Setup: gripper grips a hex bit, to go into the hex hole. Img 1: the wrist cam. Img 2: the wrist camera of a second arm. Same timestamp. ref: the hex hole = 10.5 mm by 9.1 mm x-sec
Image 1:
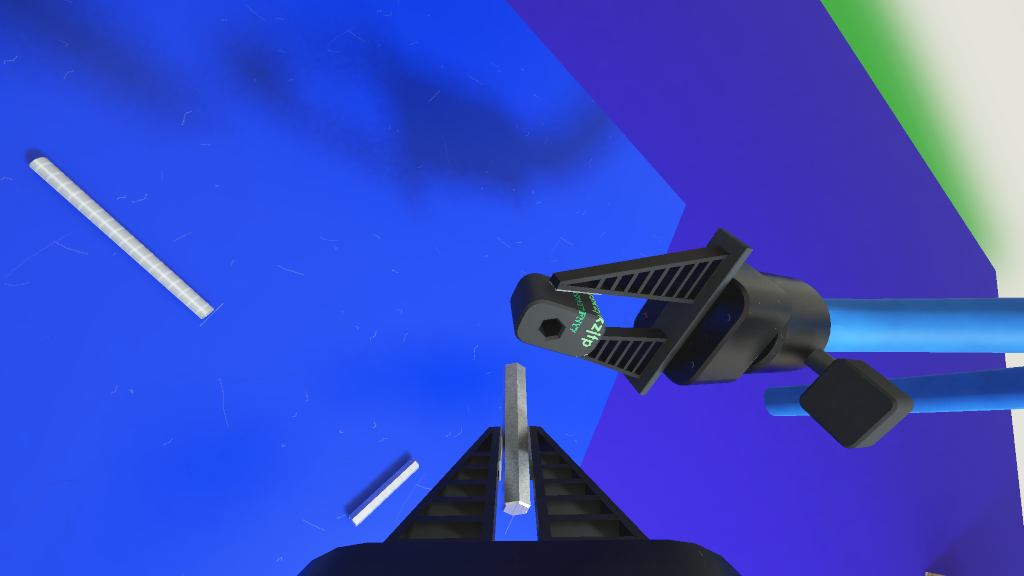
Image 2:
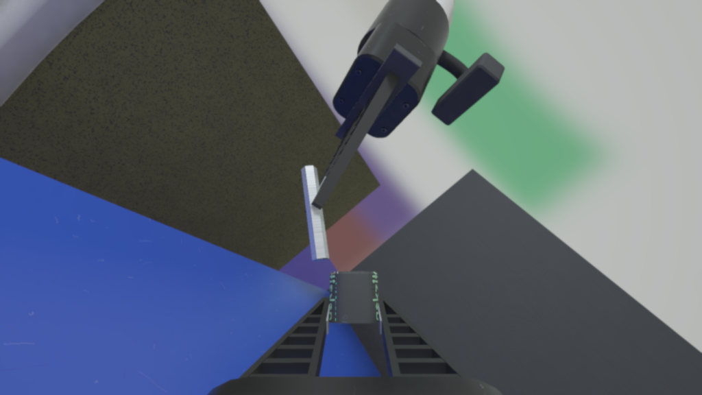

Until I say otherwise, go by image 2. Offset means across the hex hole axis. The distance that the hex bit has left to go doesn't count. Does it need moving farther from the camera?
No.

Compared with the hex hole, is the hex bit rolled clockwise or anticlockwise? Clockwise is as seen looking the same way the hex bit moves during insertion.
Anticlockwise

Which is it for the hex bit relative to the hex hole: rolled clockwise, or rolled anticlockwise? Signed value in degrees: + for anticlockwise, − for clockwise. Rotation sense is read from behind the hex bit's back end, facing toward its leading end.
+10.0

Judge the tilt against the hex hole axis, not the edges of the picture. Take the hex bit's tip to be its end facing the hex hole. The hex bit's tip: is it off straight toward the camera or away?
Toward, by 1.6°.

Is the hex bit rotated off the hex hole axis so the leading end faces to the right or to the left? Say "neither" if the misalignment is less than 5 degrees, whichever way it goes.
Right

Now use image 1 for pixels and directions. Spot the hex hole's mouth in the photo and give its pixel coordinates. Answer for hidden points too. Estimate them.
(550, 329)

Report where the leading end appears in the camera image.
(514, 368)

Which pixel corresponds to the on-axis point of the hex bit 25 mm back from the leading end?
(514, 419)

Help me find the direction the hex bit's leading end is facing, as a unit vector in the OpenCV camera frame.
[-0.01, -0.64, 0.77]

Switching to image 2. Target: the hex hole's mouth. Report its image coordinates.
(352, 274)

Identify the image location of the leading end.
(320, 260)

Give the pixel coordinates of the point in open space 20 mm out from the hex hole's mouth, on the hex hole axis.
(352, 238)

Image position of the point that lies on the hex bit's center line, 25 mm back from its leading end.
(315, 219)

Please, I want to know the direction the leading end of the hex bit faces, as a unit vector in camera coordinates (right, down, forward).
[0.16, 0.94, -0.31]

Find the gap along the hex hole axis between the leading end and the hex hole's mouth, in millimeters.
8.8

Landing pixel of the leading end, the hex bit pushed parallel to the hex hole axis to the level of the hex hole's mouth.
(320, 275)

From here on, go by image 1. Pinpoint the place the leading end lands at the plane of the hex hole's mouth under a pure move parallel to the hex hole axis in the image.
(512, 355)

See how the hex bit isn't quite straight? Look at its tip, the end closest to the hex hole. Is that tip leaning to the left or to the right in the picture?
Right
